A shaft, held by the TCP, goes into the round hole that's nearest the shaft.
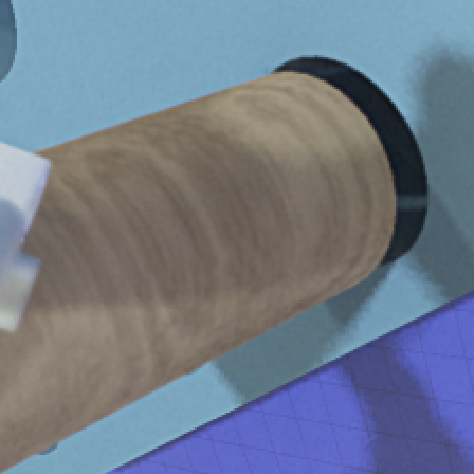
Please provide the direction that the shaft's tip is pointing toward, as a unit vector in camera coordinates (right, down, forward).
[0.56, -0.36, 0.75]
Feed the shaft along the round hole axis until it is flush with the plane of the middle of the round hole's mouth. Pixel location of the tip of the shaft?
(328, 170)
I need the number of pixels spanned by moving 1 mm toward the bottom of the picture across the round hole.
8.3
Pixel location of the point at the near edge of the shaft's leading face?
(378, 142)
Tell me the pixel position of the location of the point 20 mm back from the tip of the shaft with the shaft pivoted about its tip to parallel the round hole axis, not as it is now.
(195, 248)
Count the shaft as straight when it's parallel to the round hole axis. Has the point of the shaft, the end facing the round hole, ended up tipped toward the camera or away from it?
Away from it
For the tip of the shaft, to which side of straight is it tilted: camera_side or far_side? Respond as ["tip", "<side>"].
["tip", "far_side"]
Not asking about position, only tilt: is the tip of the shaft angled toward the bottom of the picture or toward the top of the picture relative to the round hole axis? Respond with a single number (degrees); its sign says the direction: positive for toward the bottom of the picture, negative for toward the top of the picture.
+4.9
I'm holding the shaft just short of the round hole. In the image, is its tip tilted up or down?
Down
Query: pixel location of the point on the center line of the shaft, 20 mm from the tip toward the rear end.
(199, 228)
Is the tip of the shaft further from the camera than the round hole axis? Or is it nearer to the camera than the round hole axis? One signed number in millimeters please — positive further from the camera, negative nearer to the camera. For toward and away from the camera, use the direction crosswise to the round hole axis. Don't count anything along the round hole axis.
+2
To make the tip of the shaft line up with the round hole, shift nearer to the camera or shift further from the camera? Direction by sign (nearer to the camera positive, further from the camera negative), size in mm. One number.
+2
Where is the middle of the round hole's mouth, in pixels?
(337, 164)
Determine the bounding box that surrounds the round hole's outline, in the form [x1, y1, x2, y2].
[253, 55, 428, 266]
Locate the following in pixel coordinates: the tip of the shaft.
(310, 181)
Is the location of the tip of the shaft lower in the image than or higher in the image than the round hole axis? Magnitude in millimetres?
0 mm
